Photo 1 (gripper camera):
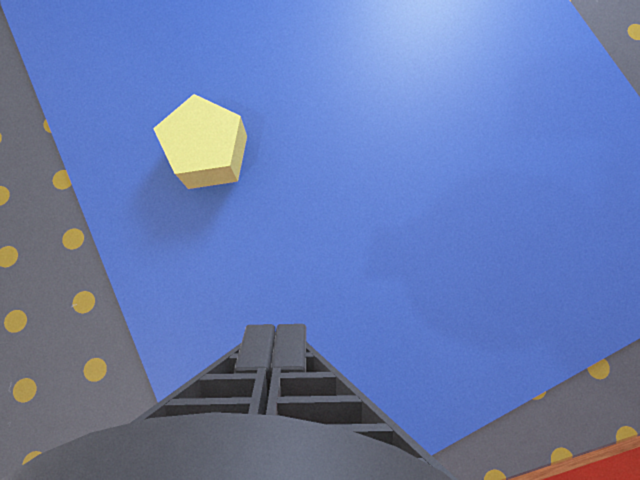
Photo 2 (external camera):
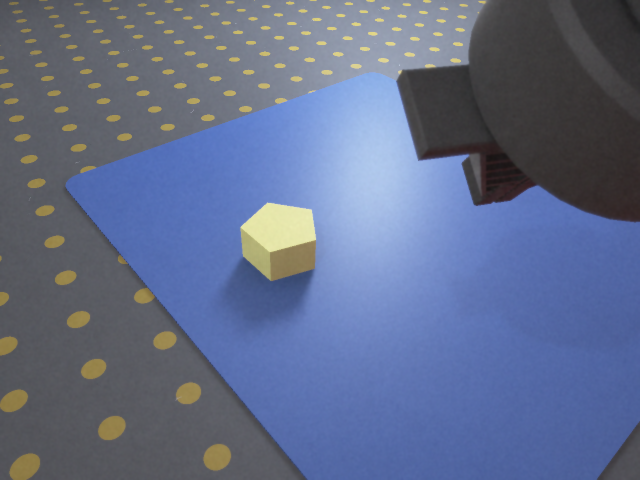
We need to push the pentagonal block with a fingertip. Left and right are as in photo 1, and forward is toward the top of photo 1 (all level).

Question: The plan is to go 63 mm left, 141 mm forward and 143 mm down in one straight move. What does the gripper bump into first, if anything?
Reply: The pentagonal block
